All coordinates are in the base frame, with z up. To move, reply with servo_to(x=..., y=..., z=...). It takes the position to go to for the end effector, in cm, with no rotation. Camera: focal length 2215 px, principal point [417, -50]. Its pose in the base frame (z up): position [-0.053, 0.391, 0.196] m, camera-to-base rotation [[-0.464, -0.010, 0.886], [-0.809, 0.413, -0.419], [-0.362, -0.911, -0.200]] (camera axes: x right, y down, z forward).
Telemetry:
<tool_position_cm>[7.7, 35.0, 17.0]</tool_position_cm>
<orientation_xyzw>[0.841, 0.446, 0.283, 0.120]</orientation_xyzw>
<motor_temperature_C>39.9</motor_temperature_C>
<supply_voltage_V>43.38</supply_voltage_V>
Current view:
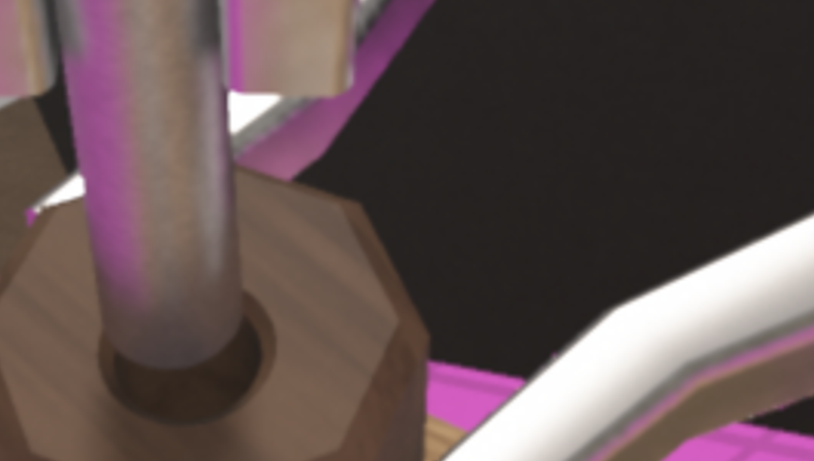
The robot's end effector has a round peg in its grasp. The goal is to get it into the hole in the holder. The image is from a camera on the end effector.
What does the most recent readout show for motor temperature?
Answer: 39.9 C
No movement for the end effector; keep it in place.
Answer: servo_to(x=7.7, y=35.0, z=17.0)
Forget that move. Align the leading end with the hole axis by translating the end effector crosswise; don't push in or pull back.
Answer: servo_to(x=7.5, y=35.0, z=16.9)
